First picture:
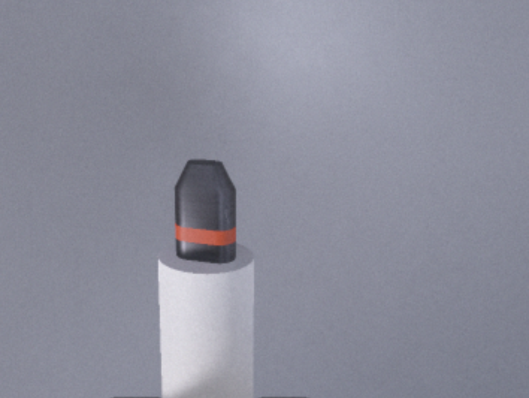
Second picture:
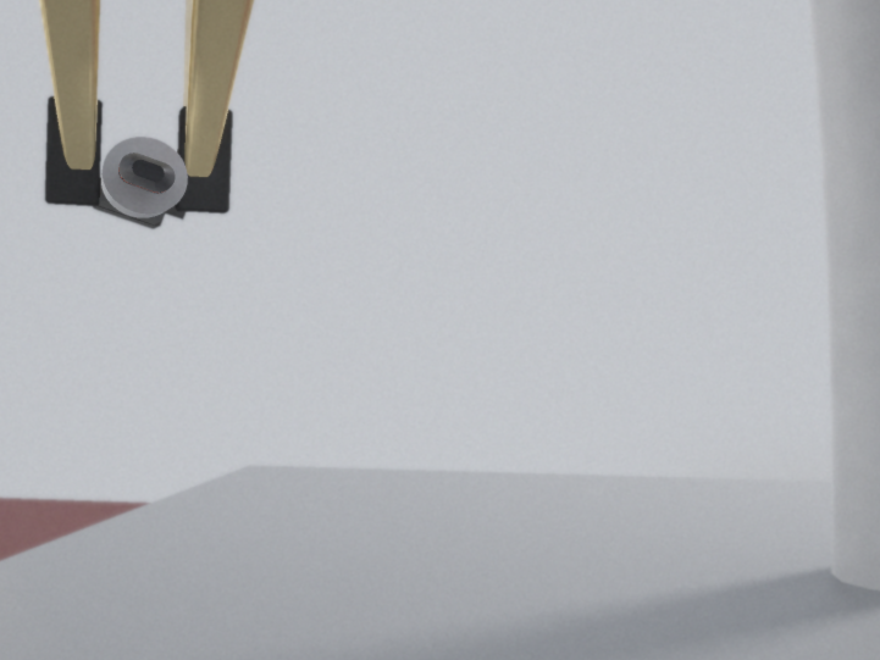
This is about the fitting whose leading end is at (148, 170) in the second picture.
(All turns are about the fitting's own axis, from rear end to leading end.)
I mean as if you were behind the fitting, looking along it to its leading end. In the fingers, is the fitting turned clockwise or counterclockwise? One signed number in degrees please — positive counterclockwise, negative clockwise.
17
